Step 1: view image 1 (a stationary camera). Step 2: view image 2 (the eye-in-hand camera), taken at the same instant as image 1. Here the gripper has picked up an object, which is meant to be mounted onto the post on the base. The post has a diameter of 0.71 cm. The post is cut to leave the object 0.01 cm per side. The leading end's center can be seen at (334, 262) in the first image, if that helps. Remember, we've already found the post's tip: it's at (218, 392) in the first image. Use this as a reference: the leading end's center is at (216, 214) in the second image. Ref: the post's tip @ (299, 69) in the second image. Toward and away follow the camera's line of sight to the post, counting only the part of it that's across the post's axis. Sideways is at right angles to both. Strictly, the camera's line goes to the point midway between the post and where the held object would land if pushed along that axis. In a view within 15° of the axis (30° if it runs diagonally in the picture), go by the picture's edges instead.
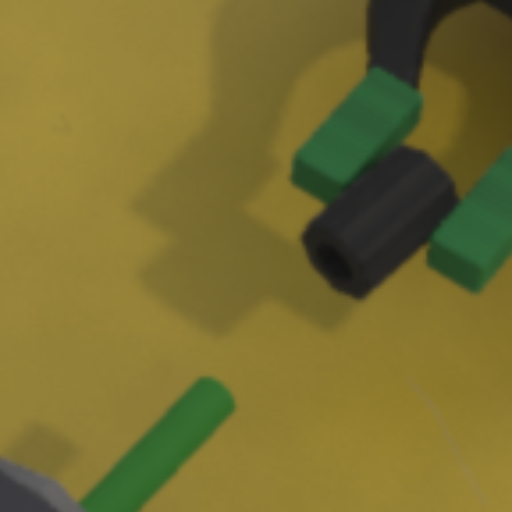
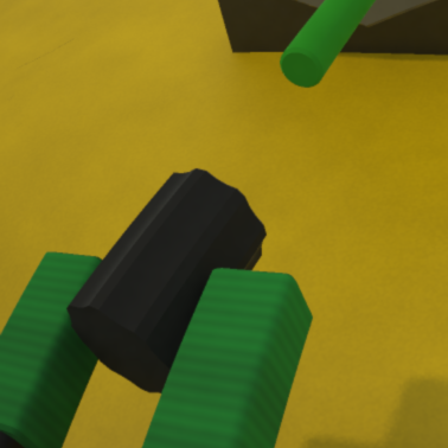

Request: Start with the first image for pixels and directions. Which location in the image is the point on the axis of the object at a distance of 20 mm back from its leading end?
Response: (423, 184)

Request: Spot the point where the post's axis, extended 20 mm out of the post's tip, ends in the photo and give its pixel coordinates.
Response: (301, 305)

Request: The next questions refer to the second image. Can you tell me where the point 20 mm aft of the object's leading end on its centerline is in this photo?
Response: (124, 346)

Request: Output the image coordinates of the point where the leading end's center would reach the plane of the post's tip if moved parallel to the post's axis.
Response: (307, 72)

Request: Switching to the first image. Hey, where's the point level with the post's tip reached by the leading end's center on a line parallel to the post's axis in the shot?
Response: (212, 389)

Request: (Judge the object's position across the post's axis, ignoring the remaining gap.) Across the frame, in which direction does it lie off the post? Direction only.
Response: left

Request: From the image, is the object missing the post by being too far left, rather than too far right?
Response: Yes

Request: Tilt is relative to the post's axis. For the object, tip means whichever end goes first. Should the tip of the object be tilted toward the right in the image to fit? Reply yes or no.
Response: yes

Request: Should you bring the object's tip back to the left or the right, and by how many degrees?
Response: The right, 4°

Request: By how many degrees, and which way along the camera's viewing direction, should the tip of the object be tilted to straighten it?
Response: 4° toward the camera

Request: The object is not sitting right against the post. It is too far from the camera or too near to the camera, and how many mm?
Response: Too far from the camera, by 0.8 mm.

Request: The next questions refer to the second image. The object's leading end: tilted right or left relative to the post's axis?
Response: right
